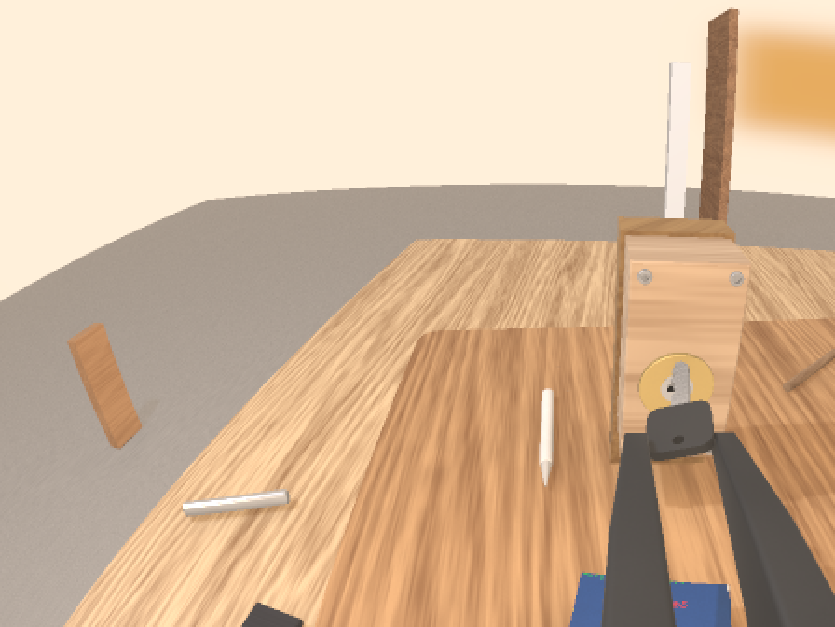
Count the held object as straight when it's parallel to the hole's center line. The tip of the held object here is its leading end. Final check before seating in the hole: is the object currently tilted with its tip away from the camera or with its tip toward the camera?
It is tilted with its tip 3° toward the camera.
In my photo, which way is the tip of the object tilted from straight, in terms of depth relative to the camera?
Toward the camera
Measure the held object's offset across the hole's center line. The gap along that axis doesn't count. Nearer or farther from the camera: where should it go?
farther
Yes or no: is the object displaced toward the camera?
Yes
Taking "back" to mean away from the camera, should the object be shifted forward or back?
back
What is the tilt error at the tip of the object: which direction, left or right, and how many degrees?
Right, 9°
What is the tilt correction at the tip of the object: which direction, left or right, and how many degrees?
Left, 9°
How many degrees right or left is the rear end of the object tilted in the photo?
9° left.
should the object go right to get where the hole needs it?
no
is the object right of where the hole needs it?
yes
